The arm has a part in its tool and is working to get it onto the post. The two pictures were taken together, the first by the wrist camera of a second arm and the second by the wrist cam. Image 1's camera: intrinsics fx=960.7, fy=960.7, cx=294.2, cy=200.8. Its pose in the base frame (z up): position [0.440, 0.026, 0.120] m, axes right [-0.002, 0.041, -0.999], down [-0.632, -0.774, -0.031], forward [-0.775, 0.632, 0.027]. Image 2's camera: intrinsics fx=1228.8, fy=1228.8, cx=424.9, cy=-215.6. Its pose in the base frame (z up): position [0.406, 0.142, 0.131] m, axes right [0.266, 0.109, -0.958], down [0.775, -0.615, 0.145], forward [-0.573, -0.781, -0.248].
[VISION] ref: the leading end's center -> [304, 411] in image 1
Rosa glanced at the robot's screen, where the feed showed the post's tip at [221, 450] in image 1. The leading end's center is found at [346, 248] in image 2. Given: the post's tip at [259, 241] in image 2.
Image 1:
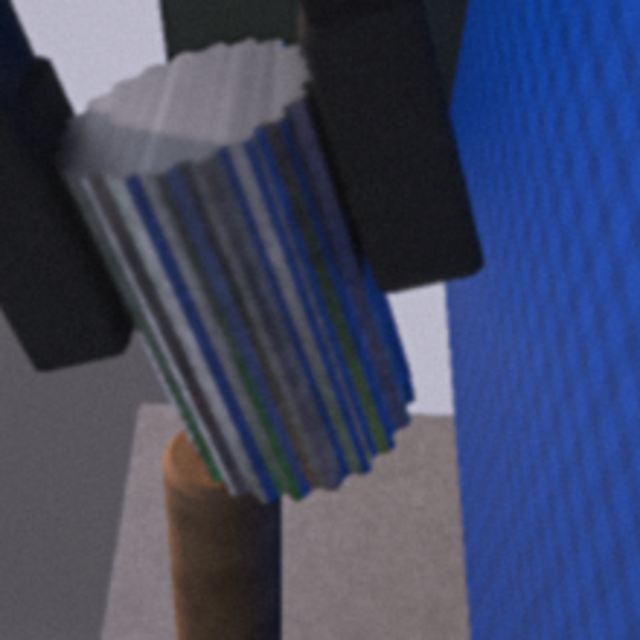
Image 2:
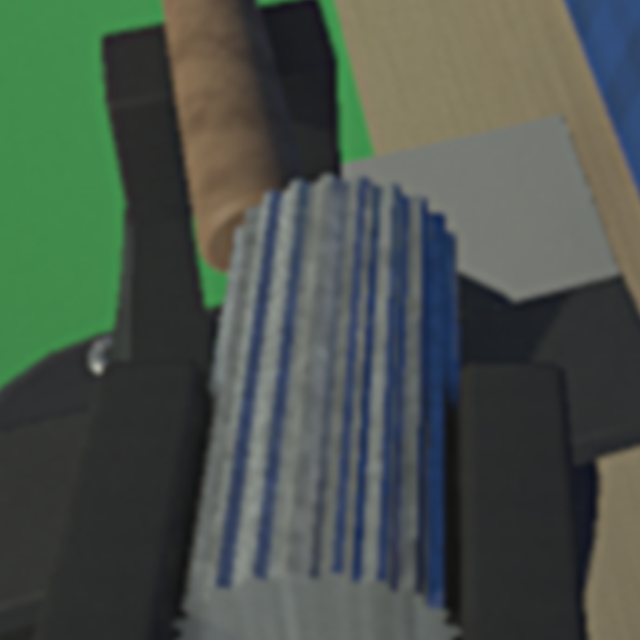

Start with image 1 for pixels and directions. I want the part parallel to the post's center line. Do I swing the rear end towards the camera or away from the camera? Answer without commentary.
Away

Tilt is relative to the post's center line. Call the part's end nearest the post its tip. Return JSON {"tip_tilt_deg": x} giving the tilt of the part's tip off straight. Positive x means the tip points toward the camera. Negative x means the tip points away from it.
{"tip_tilt_deg": -3}

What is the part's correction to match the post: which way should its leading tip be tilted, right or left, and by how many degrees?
Left, 17 degrees

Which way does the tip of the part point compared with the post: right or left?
Right

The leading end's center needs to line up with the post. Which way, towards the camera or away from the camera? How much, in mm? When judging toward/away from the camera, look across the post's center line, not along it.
Towards, 0.3 mm

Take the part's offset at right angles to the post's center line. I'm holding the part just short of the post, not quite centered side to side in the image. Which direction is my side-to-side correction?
Leftward.

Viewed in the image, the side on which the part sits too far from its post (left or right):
Right
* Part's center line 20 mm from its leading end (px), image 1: [206, 162]
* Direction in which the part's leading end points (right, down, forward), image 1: [0.29, 0.82, 0.50]
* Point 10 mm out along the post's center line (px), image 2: [284, 364]
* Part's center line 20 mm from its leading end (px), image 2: [323, 561]
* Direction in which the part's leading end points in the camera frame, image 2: [0.01, -0.55, 0.83]
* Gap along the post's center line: 2.9 mm
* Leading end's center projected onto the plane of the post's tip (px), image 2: [337, 215]
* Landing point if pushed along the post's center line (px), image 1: [304, 444]

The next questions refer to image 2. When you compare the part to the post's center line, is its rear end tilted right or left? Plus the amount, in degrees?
Left, 17°

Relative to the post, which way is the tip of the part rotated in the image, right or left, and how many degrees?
Right, 17 degrees
